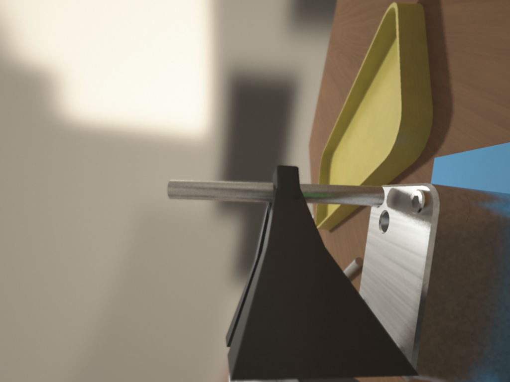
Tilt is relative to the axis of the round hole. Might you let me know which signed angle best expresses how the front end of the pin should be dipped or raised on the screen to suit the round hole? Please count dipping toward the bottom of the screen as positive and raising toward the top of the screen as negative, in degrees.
+6°
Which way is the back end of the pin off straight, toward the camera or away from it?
Toward the camera, by 4°.
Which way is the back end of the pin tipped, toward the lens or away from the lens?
Toward the lens
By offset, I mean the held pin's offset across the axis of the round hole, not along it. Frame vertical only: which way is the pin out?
Toward the top
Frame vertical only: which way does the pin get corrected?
Toward the bottom
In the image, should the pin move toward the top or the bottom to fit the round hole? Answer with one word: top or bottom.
bottom
